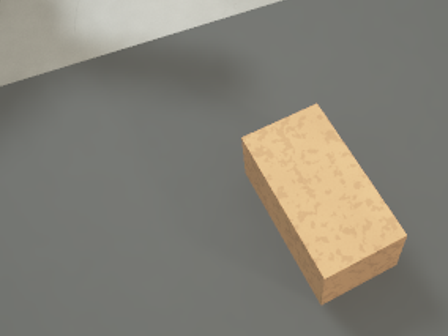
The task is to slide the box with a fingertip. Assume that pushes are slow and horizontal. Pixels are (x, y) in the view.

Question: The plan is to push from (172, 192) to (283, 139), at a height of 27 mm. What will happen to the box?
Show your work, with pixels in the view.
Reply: In the view, it goes mostly right.
The center of mass is at (319, 201). Projected to the push's height, it's at (320, 189).
The push's line passes above the center of mass.
Pushing right, above the center of mass, turns it clockwise.
Answer: It slides, and turns clockwise by about 25° (seen from above).
